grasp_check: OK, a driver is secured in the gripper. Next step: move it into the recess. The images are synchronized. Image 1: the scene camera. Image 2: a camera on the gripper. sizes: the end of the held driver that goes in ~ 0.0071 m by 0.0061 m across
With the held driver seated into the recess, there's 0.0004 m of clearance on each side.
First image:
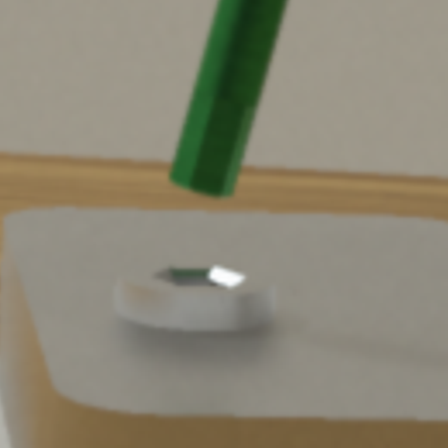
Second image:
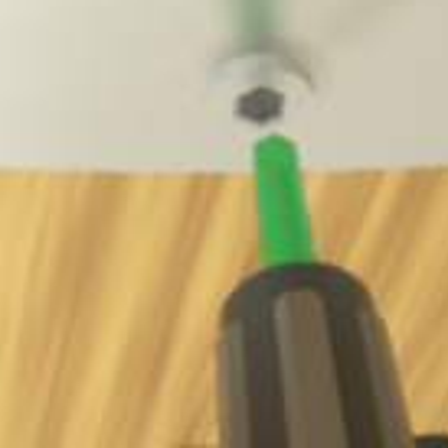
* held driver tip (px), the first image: x=199, y=190
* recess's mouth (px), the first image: x=196, y=277
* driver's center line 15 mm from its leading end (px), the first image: x=239, y=50
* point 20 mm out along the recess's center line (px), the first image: x=205, y=84
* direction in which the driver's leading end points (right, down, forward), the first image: [-0.27, 0.96, -0.06]
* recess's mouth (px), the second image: x=261, y=109
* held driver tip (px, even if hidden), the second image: x=273, y=151
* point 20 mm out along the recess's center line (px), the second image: x=272, y=202
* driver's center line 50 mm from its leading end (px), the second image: x=304, y=370
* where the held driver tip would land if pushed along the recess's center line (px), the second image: x=268, y=110
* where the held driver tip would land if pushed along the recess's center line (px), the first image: x=195, y=279
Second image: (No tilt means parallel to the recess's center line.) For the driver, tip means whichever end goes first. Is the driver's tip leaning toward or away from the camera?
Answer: It's leaning away from the camera.
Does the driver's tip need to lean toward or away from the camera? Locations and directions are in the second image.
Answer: It needs to lean toward the camera.
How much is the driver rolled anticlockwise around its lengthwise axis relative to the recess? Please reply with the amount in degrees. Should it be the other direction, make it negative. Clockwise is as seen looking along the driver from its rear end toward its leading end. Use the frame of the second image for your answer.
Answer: 1
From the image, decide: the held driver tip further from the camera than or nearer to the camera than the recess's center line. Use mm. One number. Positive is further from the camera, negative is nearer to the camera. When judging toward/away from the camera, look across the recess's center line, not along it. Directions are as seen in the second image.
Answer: 0.4
